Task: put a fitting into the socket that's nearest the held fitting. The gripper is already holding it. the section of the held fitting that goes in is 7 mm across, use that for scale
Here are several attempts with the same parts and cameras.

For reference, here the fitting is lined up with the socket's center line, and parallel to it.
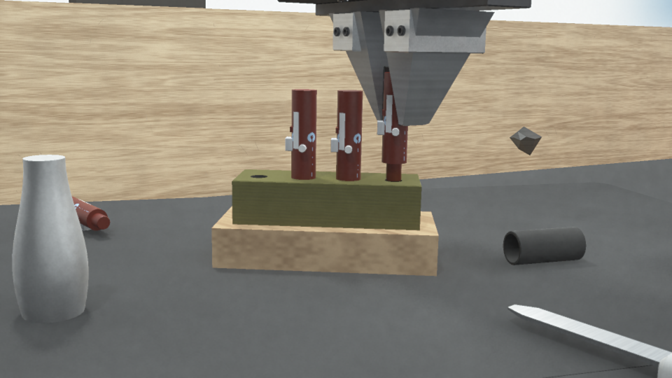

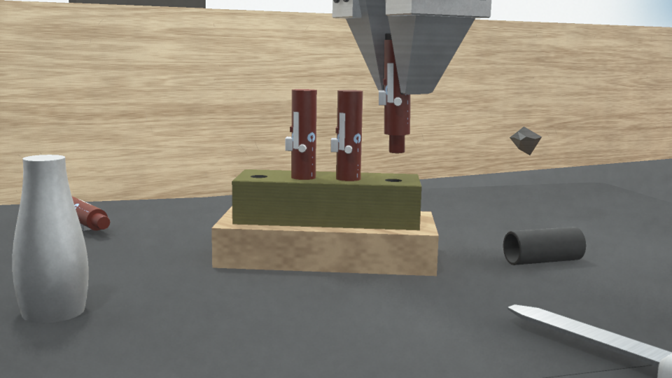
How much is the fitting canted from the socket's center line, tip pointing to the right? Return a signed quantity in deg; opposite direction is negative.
1.5
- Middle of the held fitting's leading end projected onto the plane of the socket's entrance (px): (395, 184)
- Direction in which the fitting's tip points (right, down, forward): [0.01, 0.98, 0.21]
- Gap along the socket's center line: 14 mm
